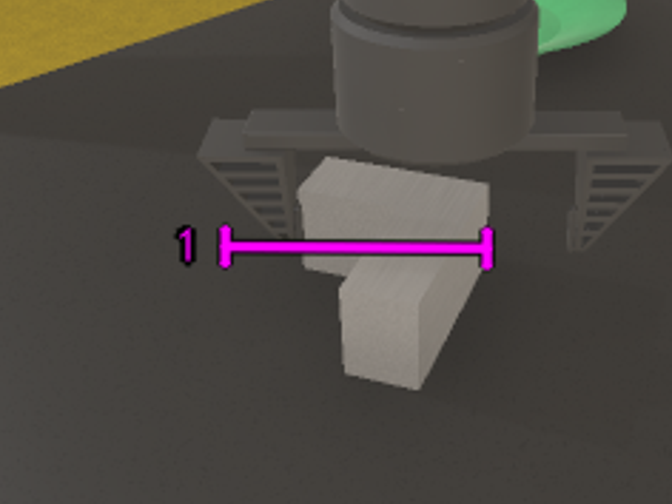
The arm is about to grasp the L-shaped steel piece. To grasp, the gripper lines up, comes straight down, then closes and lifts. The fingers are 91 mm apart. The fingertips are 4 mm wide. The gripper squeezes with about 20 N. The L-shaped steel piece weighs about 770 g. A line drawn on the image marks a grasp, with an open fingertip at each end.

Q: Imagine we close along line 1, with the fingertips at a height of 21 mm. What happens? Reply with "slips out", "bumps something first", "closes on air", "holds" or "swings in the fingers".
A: holds
